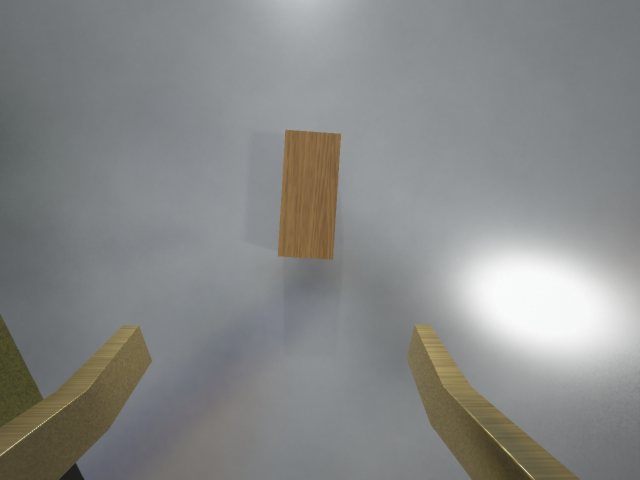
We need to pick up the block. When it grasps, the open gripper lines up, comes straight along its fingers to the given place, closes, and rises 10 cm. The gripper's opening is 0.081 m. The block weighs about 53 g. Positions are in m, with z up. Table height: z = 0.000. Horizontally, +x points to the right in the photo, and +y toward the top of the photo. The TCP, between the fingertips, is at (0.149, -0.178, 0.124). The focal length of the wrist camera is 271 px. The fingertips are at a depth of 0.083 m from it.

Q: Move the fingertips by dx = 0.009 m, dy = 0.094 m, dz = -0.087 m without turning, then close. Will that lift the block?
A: No

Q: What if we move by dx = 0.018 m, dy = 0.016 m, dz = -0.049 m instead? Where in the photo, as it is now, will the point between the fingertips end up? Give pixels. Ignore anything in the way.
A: (329, 270)

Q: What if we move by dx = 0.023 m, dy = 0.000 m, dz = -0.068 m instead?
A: (336, 293)

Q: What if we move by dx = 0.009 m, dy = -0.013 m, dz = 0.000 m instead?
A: (307, 385)

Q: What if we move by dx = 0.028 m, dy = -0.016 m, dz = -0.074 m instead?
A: (343, 318)
